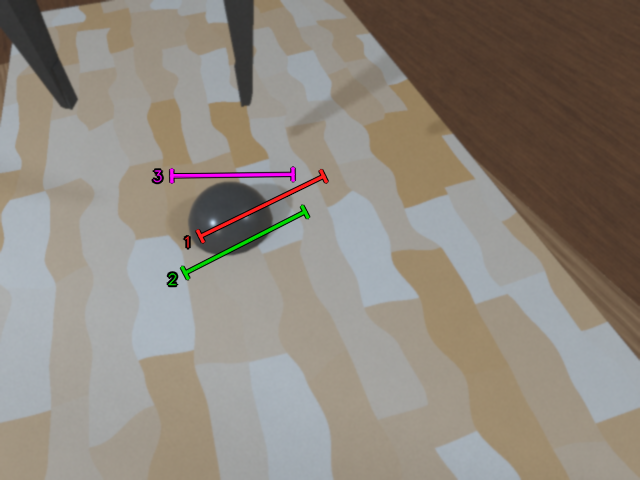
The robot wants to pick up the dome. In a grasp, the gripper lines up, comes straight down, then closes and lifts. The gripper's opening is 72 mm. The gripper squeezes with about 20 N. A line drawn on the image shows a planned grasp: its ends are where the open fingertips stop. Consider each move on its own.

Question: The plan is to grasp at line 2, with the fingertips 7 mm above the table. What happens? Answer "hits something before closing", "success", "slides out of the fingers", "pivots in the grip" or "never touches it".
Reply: slides out of the fingers

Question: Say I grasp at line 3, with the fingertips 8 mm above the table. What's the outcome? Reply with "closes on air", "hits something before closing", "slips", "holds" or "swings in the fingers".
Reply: closes on air
